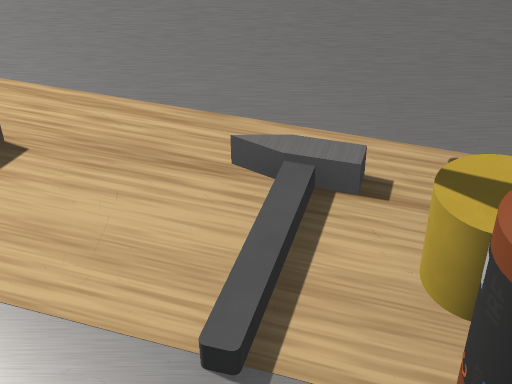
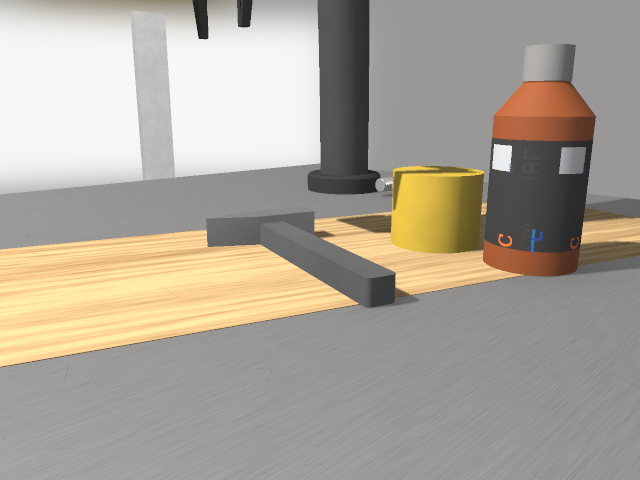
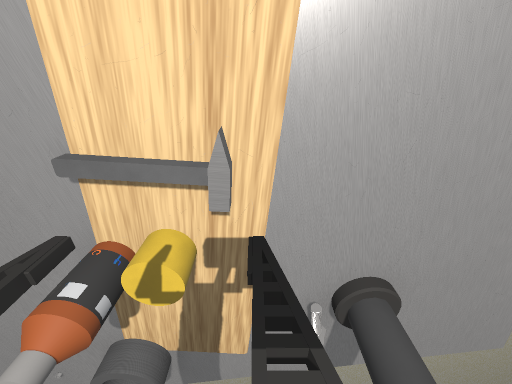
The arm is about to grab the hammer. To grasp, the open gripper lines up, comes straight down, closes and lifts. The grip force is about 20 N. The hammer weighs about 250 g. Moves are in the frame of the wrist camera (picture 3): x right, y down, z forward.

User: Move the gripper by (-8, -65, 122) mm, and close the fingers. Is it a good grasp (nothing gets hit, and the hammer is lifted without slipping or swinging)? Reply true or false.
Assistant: true

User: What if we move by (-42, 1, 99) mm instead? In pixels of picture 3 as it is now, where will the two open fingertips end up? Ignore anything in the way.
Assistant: (121, 216) and (201, 216)

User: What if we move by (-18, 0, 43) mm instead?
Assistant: (103, 225) and (220, 225)
